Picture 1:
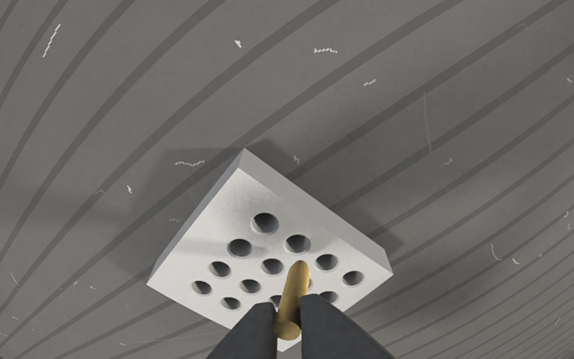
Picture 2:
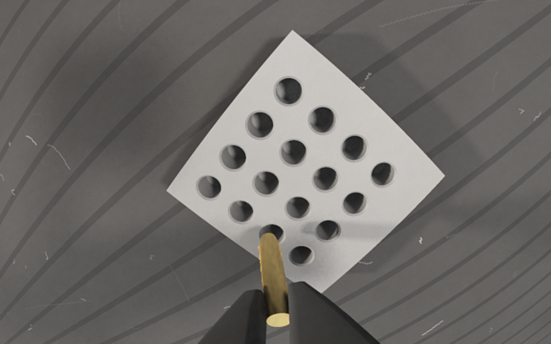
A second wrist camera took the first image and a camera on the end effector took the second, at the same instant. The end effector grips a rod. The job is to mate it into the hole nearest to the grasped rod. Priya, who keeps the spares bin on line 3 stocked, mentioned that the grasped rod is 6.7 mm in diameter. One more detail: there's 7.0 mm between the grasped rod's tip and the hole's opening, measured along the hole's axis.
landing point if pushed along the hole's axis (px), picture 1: [299, 252]
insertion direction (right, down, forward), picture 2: [0.03, -0.32, 0.95]
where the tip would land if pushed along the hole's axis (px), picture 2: [269, 227]
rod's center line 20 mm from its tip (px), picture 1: [292, 303]
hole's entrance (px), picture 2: [272, 235]
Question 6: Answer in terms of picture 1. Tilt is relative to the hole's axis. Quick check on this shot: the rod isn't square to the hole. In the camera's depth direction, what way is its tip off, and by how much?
Away from the camera, 13°
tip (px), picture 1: [300, 266]
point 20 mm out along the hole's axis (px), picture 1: [299, 289]
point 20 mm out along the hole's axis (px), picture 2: [269, 269]
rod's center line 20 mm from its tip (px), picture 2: [274, 286]
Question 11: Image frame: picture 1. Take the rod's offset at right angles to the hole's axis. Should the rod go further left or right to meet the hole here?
left
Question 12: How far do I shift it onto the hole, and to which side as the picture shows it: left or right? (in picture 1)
0.9 mm to the left
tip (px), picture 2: [268, 238]
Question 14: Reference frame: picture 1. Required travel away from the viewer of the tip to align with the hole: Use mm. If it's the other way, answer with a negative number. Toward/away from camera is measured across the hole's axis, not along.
-3.1
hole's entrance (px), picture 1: [297, 245]
